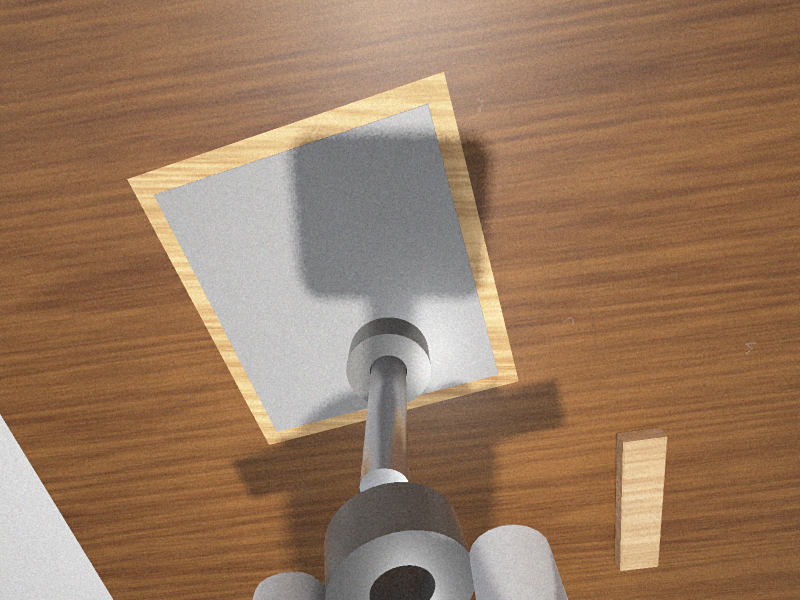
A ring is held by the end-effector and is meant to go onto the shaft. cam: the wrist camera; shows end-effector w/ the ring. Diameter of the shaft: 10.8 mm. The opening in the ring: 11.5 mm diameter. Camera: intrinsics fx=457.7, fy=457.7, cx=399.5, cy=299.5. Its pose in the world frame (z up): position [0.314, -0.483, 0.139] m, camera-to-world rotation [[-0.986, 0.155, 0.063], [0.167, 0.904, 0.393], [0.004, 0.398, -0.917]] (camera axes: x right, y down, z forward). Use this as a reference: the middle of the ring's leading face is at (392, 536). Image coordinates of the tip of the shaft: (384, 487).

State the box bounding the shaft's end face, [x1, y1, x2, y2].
[359, 468, 409, 505]
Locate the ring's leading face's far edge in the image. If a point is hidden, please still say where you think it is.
(392, 586)
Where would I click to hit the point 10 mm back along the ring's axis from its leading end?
(401, 581)
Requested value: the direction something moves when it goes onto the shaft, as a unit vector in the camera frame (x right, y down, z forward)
[0.00, -0.40, 0.92]
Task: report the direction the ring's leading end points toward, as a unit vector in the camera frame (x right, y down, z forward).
[-0.16, -0.32, 0.93]
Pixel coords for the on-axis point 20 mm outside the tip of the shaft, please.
(381, 575)
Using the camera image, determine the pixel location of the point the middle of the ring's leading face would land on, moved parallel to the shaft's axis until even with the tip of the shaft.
(393, 491)
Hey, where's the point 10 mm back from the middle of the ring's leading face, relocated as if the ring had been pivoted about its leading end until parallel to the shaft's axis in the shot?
(391, 585)
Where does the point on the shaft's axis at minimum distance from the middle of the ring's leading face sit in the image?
(382, 532)
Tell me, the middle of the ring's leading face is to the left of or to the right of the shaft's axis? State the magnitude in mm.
1.9 mm right
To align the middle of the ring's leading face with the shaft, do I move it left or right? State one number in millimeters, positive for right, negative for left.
-1.9
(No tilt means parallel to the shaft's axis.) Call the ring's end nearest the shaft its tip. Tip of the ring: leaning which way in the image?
Left
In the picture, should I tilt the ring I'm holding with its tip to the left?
No
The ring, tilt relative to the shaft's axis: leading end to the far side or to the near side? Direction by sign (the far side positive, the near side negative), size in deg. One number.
5
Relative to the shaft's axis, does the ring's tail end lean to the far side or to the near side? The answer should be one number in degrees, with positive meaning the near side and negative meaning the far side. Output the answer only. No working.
5
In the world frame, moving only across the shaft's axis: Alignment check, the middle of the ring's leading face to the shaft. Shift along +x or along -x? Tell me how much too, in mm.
1.7 mm +x
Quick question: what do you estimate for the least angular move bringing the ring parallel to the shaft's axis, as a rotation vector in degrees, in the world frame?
[-3, 10, 0]
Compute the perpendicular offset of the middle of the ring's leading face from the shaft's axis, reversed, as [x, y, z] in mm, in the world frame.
[1.7, -1.4, 0.0]
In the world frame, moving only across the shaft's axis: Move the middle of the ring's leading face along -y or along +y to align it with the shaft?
-y
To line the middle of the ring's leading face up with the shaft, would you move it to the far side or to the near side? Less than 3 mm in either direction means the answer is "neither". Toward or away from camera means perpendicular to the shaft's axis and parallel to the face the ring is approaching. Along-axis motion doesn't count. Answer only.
neither
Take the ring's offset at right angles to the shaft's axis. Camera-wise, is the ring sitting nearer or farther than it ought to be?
farther
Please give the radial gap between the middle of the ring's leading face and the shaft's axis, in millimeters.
2.2
